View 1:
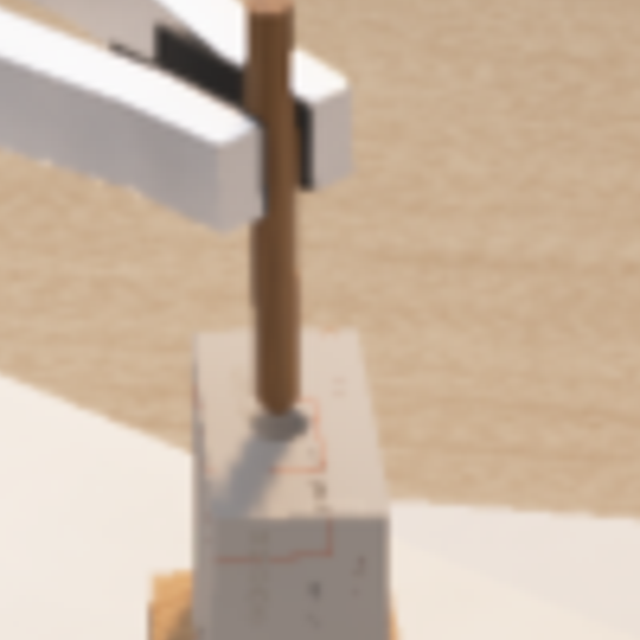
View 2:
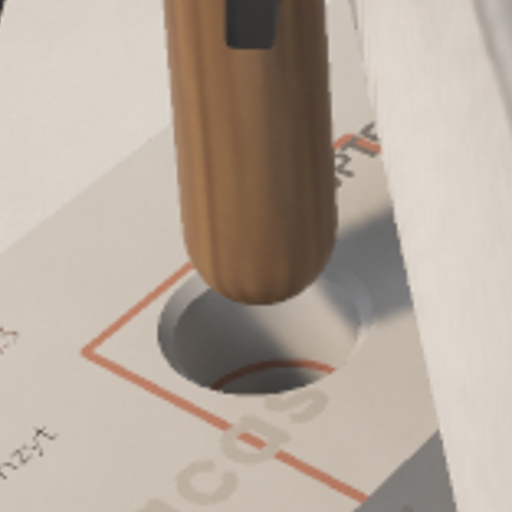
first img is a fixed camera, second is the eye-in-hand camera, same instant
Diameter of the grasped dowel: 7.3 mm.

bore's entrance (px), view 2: [265, 320]
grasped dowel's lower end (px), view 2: [264, 285]
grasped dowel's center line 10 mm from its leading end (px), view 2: [251, 110]
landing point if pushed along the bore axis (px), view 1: [277, 424]
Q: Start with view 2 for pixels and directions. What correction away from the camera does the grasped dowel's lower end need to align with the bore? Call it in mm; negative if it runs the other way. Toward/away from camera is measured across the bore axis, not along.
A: 0
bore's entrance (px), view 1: [279, 423]
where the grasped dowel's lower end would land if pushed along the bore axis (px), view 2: [268, 320]
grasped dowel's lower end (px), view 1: [278, 411]
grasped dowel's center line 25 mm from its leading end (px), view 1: [274, 261]
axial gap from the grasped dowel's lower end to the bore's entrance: 2 mm
